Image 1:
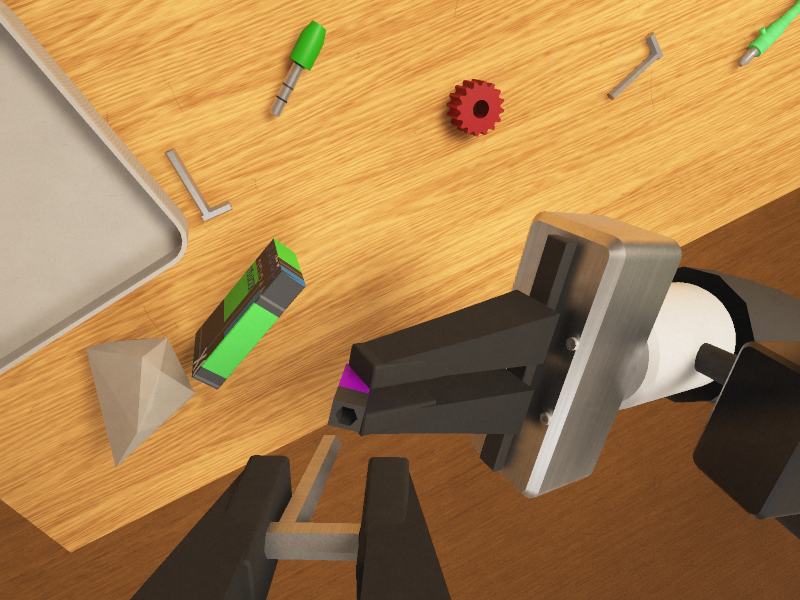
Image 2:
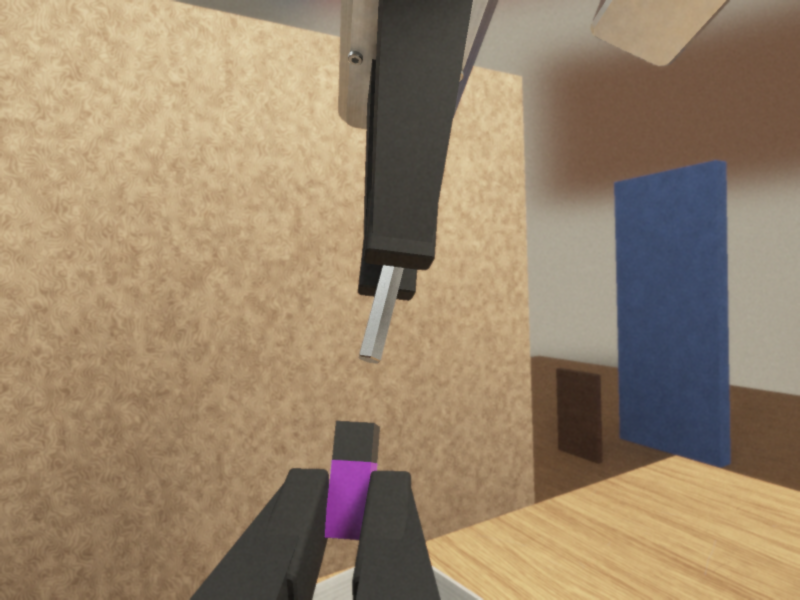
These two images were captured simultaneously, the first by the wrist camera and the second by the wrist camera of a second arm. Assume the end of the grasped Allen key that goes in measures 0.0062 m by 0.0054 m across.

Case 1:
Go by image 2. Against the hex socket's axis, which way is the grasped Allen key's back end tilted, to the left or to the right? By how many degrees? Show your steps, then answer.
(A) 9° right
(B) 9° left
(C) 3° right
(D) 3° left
Leading end at (369, 360)
20 mm back along its center line: (387, 287)
If it were straight, that would be at (375, 284)
The difference has a component of 12.5 px to the right
At about 3.84 px/mm, that's 12.5 / 3.84 = 3.3 mm
Its back end leans asin(3.3 / 20) = 9° that way, so its leading end points to the left
Final answer: A
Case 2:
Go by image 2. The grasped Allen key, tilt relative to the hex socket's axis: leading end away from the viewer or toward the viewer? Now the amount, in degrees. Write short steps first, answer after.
Leading end at (369, 360)
20 mm back along its center line: (387, 287)
If it were straight, that would be at (375, 284)
The difference has a component of 0.8 px away from the viewer
At about 1.36 px/mm, that's 0.8 / 1.36 = 0.6 mm
Its back end leans asin(0.6 / 20) = 2° that way, so its leading end points toward the viewer
Final answer: 2° toward
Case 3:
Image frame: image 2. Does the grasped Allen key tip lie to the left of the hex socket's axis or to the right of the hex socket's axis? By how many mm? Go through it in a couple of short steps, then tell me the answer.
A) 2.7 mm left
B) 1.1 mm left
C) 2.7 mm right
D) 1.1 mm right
Leading end at (369, 360), hex socket at (358, 423)
Gap along the axis ≈ 15.5 mm
Pushed straight in, it lands at (363, 424)
Its miss has a component of 4.8 px to the right
Scale that way ≈ 4.27 px/mm
Offset = 4.8 / 4.27 = 1.1 mm
Final answer: D
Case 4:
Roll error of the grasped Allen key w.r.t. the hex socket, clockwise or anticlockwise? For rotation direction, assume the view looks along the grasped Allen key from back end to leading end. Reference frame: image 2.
anticlockwise
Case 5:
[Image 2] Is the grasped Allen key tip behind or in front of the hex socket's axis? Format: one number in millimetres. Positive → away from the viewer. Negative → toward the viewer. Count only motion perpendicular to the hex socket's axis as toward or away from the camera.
1.7
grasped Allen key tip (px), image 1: (330, 443)
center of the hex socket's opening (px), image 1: (346, 416)
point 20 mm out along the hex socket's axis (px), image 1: (333, 458)
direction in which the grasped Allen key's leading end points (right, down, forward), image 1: [0.07, -0.16, 0.98]
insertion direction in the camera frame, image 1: [0.06, -0.32, 0.95]
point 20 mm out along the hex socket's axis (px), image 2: (366, 340)
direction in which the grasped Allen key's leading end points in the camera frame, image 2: [-0.22, 0.91, -0.36]
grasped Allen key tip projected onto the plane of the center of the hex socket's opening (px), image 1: (340, 412)
